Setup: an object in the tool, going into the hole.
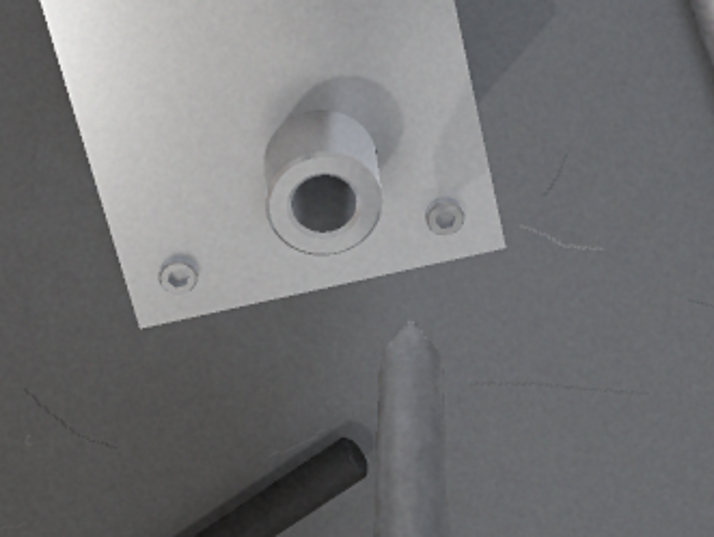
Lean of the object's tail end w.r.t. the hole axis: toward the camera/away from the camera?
toward
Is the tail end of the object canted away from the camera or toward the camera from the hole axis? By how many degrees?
toward, 8°
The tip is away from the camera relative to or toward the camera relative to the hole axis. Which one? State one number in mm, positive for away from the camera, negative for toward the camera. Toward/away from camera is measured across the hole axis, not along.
+11.3
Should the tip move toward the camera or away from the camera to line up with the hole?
toward
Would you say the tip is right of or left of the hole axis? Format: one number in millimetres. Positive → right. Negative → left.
+6.9
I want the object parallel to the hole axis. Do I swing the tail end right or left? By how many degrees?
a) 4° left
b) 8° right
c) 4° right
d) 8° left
c
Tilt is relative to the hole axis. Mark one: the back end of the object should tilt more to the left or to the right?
right
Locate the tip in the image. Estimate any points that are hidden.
(410, 324)
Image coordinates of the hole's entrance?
(324, 206)
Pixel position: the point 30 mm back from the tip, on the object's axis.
(411, 487)
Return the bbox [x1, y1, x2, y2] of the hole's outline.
[291, 177, 356, 234]
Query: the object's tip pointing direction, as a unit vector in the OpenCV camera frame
[0.00, -0.24, 0.97]
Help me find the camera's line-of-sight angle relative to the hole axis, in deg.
29°
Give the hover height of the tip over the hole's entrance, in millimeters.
4.9 mm
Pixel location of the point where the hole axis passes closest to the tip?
(326, 231)
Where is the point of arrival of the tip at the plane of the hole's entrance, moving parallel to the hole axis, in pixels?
(406, 297)
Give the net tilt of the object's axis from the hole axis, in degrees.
9°
